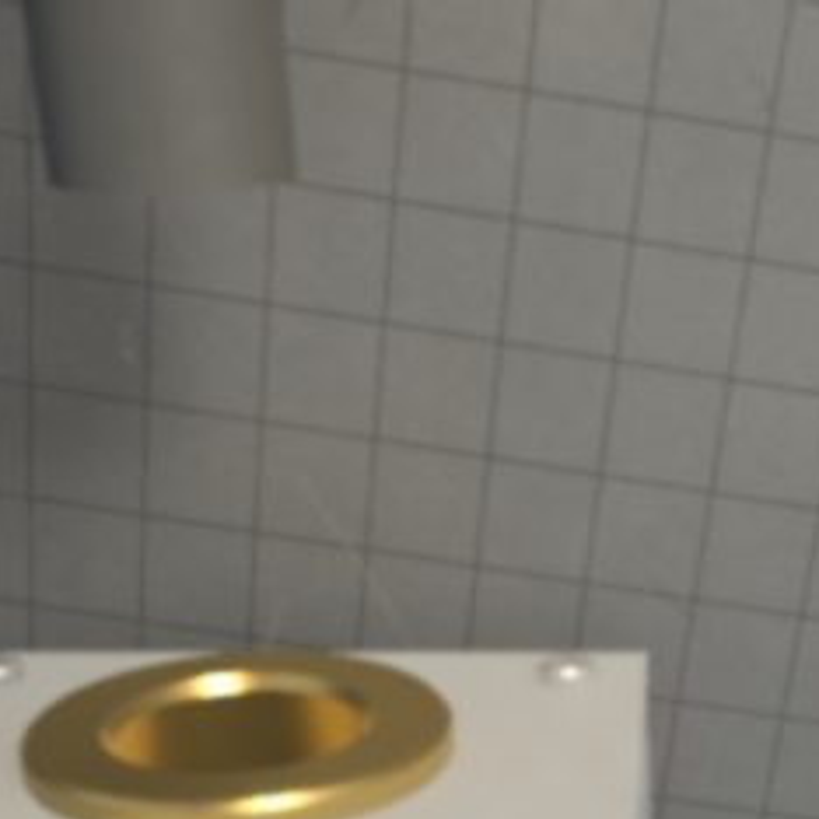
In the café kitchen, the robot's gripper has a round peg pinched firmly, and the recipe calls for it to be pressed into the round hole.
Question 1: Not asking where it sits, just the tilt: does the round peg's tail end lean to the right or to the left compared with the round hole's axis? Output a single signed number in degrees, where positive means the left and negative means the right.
0
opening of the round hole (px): (238, 720)
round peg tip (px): (174, 177)
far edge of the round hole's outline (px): (233, 679)
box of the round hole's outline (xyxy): [114, 678, 361, 767]
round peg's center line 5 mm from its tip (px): (162, 79)
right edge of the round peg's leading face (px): (297, 173)
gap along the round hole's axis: 3.25 cm
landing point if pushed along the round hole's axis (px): (239, 720)
